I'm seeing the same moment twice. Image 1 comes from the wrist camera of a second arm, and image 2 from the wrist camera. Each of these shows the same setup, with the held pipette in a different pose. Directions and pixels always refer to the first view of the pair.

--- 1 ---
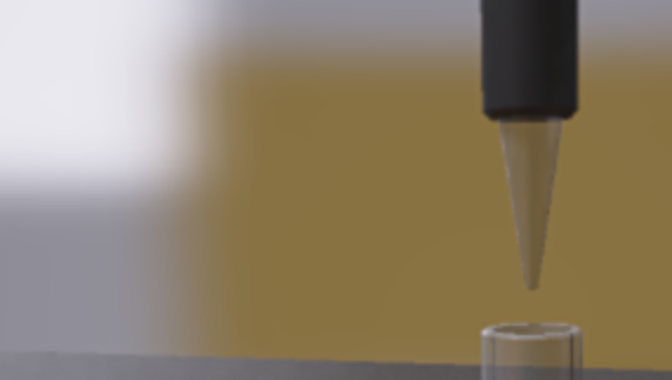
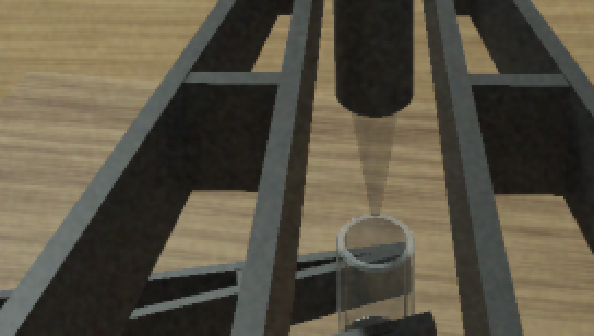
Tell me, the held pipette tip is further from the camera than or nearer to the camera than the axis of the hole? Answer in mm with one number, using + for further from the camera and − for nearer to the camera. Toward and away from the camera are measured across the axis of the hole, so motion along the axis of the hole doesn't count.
0.0
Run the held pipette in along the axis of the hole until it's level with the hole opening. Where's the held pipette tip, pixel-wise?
[532, 329]

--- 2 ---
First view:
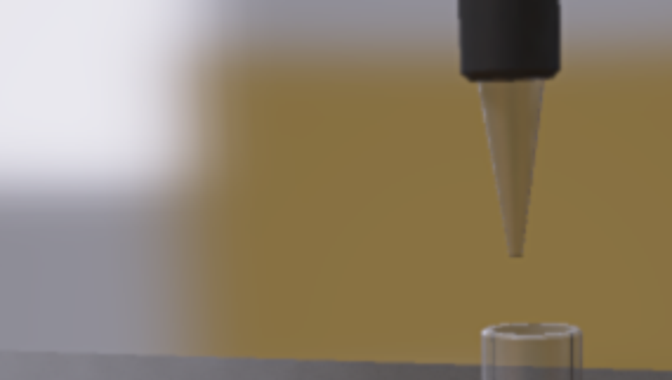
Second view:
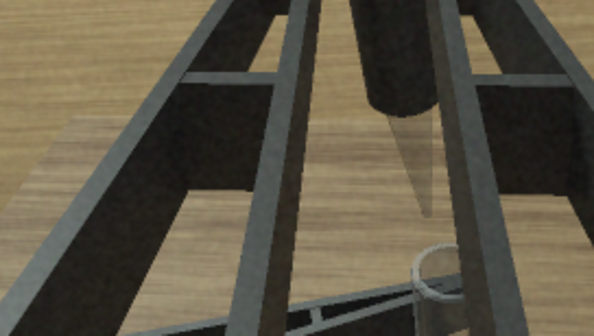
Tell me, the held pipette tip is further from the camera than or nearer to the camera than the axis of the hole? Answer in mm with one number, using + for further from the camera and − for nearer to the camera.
-2.6
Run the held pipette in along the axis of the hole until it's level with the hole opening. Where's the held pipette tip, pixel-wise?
[516, 332]

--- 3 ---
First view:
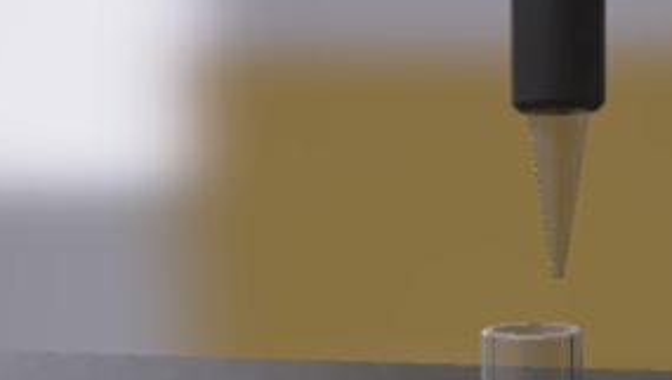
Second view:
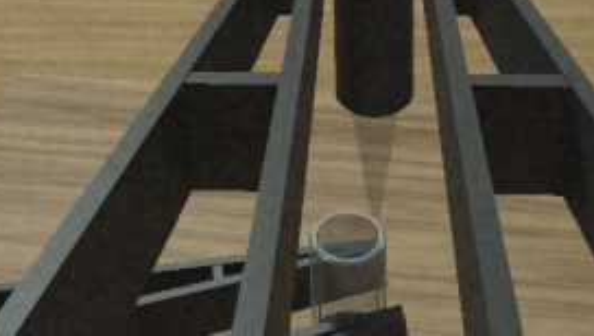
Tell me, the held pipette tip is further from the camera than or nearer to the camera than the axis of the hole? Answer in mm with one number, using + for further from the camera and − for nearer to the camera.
4.1
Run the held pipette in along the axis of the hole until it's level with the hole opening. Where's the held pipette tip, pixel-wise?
[558, 324]

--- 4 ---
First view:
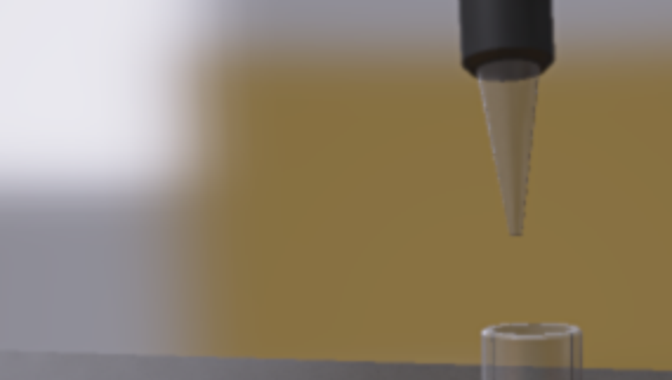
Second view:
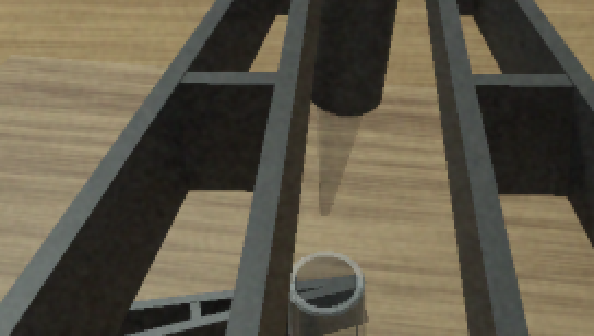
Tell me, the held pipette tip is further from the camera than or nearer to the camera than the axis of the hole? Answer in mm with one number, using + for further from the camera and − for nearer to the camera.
0.4
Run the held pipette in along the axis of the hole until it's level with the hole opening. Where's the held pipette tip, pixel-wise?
[516, 328]

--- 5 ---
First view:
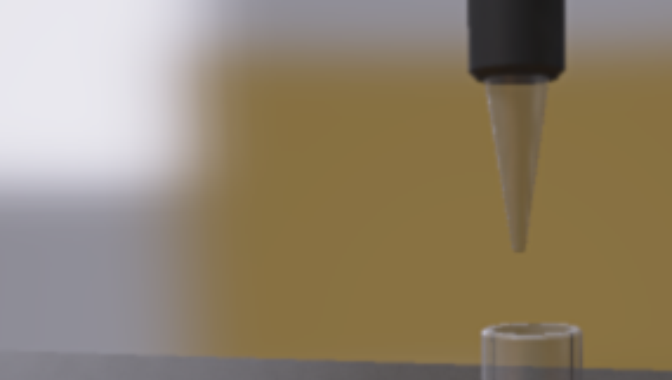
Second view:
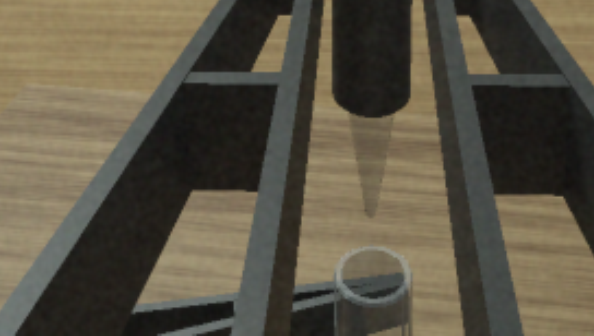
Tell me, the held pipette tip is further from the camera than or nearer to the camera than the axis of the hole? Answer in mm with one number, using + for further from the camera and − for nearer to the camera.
0.1
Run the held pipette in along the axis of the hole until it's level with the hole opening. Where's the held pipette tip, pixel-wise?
[519, 329]
